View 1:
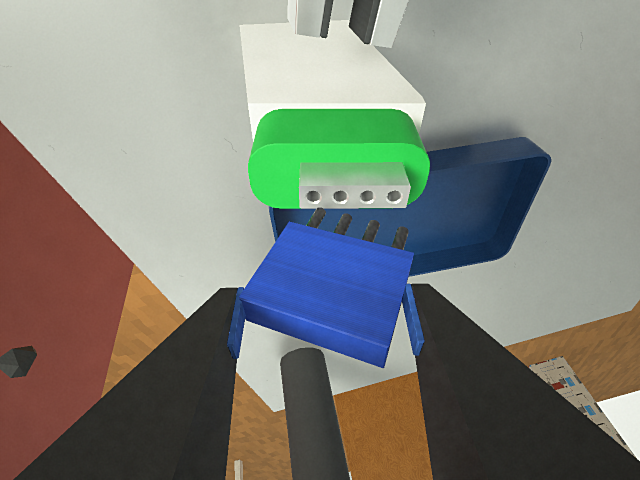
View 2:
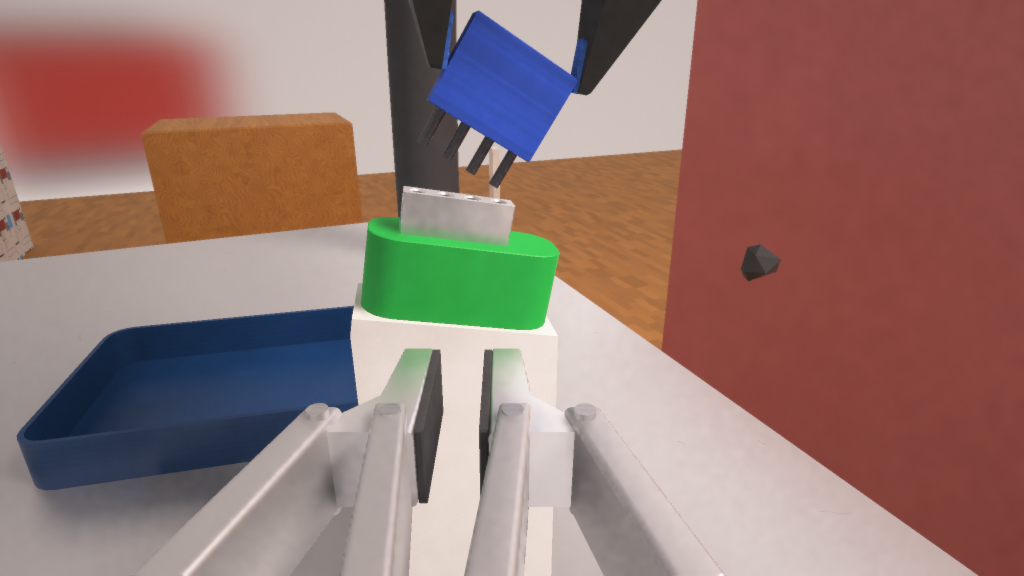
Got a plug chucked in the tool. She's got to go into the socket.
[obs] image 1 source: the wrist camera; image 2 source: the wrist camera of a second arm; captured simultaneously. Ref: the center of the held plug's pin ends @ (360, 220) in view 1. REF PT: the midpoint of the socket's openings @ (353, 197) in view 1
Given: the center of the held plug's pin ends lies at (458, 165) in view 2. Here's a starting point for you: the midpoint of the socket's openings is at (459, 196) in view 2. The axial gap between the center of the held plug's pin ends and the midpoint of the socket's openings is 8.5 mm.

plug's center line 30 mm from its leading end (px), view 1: (322, 304)
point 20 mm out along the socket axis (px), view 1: (360, 245)
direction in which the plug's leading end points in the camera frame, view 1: [0.36, -0.65, 0.67]
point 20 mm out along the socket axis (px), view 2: (469, 126)
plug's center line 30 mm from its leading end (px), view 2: (512, 71)
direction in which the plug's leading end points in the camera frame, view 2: [-0.52, 0.83, 0.22]
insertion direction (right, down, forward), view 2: [-0.17, 0.93, 0.34]
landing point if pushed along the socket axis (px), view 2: (454, 194)
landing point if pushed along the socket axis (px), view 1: (357, 201)
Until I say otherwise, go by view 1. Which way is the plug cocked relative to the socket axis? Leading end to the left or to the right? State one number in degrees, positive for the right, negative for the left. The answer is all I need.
21.6
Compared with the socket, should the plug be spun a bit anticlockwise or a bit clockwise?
clockwise
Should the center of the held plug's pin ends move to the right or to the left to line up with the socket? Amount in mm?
left, 1.0 mm
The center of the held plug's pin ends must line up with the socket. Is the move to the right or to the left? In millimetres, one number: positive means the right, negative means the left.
-1.0
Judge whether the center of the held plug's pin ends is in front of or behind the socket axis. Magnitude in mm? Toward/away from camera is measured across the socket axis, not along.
behind, 2.0 mm
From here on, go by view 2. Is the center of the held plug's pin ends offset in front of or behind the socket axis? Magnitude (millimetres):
behind, 1.6 mm
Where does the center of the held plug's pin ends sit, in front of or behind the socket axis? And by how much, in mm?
behind, 1.6 mm
